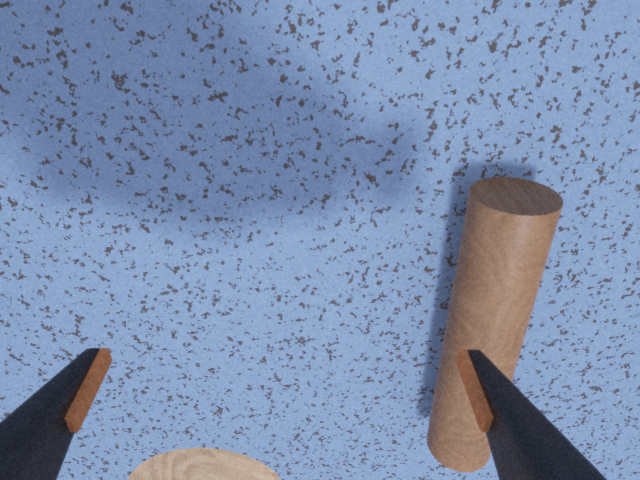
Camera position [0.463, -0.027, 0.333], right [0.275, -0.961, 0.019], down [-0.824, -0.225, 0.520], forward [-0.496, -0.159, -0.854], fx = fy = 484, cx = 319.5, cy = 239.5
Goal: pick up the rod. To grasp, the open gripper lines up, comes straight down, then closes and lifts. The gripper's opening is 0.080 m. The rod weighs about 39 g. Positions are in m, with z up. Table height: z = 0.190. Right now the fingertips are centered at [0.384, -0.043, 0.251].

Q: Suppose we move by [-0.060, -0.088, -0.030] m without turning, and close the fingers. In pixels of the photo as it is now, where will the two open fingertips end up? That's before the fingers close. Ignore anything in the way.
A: [372, 454] and [583, 453]

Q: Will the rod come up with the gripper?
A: No
